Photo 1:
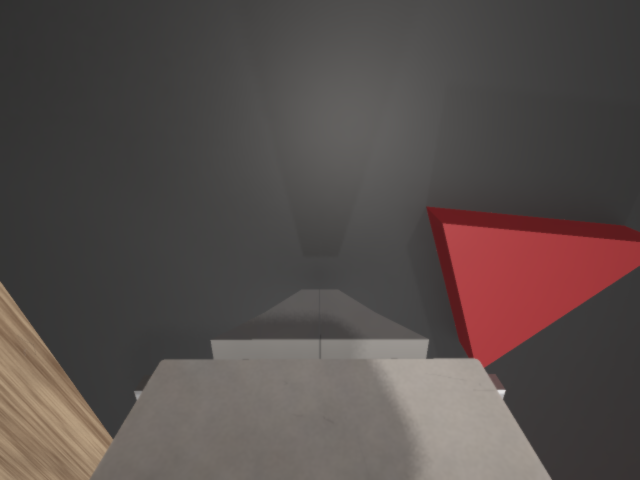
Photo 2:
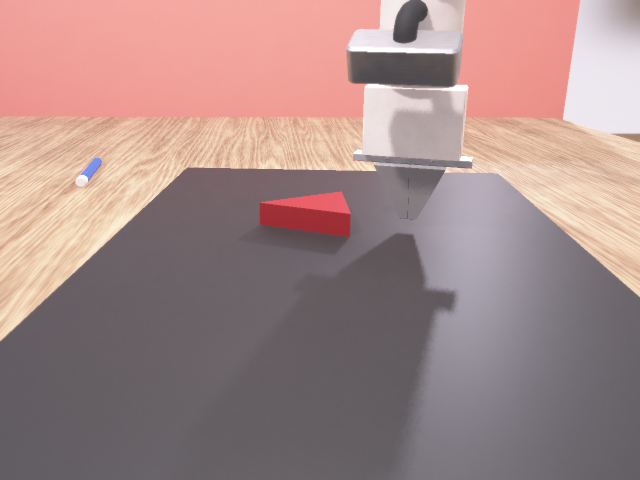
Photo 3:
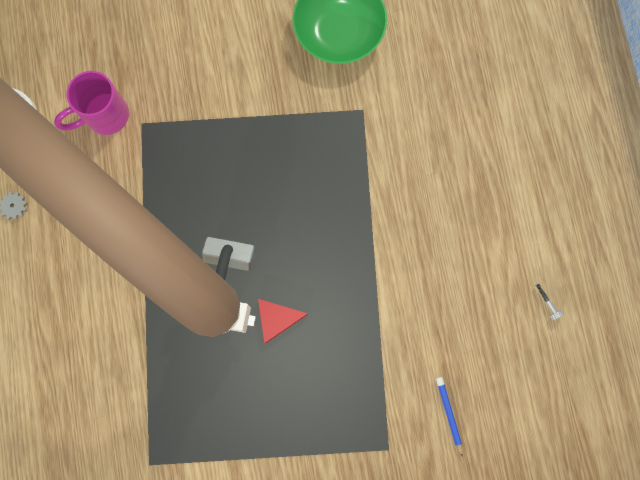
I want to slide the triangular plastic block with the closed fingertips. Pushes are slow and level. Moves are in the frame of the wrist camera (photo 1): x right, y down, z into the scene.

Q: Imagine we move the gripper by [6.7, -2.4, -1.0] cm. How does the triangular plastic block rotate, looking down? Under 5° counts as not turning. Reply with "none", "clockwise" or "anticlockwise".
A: clockwise

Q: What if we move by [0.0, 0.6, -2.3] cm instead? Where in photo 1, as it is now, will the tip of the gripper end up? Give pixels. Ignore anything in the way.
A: [319, 334]
